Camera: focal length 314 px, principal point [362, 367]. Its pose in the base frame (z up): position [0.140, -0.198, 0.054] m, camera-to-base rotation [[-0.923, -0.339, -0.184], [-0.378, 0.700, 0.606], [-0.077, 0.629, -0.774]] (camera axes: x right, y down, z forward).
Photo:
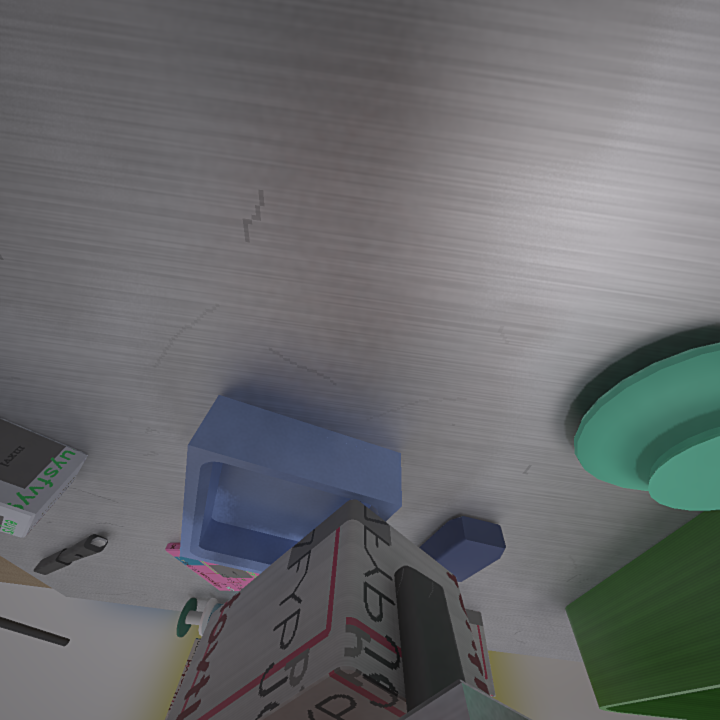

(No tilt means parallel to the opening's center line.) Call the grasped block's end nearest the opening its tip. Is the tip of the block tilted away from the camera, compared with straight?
Yes
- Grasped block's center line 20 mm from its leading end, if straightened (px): [315, 707]
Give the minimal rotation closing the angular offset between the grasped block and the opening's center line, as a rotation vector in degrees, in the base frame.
[-20, -4, 0]
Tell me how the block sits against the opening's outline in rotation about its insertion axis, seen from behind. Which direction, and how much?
Clockwise, 21.2 degrees
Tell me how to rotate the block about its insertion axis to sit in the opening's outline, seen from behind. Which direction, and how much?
Counterclockwise, 21.2 degrees
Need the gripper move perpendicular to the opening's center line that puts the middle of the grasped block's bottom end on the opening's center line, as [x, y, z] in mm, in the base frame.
[19.6, 3.4, 0.0]
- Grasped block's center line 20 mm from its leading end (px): [320, 696]
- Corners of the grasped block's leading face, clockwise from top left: [208, 616], [353, 495], [459, 578], [312, 676]
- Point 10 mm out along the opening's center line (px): [259, 574]
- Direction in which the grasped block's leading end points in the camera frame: [0.00, -0.33, 0.94]
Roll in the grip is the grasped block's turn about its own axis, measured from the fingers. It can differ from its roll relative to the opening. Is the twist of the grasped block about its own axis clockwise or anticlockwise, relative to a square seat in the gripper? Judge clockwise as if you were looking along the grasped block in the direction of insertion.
Clockwise
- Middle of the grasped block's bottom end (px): [330, 598]
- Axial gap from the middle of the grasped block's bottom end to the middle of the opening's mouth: 12.8 mm
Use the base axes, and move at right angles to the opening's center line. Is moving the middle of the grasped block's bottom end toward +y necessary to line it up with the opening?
Yes
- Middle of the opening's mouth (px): [270, 535]
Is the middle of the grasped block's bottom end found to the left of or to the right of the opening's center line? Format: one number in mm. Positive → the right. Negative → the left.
19.9
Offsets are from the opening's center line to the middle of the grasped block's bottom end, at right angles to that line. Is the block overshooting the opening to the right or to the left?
right
